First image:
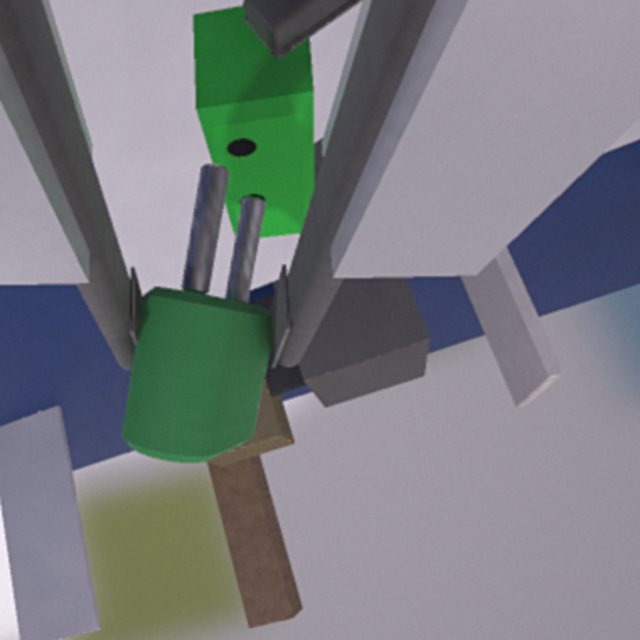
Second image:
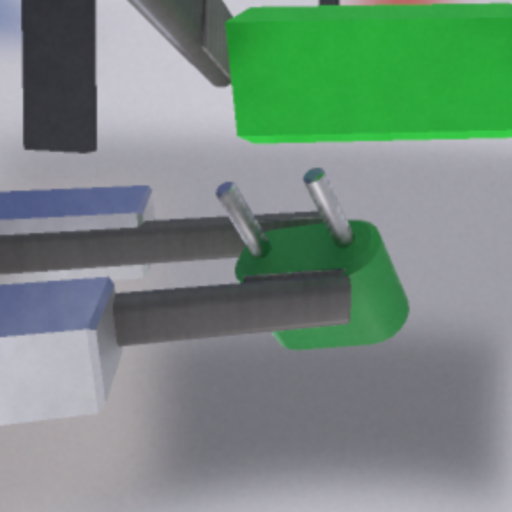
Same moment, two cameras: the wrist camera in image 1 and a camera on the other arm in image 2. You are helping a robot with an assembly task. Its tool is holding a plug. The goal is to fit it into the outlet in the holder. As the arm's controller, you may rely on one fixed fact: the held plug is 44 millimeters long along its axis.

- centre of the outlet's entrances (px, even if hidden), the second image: (354, 122)
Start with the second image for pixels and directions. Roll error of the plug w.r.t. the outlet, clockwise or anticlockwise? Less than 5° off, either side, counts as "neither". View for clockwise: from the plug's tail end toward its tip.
anticlockwise
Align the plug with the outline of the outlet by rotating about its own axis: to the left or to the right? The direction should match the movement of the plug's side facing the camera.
right
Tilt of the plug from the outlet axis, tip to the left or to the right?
left
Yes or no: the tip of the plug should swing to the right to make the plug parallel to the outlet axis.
yes
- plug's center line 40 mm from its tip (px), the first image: (196, 418)
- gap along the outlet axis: 12 mm
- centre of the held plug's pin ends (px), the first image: (237, 184)
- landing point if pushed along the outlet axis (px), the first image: (234, 121)
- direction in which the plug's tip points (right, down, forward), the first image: [0.17, -0.97, -0.14]
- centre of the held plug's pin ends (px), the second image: (267, 180)
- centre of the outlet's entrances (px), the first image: (247, 176)
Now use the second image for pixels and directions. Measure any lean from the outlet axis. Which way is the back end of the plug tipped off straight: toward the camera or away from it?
The back end is tipped away from the camera.
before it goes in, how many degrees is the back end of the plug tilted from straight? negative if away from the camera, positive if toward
-13.5°
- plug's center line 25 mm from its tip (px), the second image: (313, 266)
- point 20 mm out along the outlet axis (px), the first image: (252, 271)
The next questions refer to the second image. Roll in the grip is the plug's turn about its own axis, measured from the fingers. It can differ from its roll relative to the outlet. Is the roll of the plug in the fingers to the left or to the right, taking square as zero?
left
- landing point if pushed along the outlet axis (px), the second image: (262, 123)
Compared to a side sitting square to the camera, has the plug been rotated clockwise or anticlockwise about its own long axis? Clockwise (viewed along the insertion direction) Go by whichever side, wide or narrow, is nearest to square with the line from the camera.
anticlockwise
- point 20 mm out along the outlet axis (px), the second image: (357, 217)
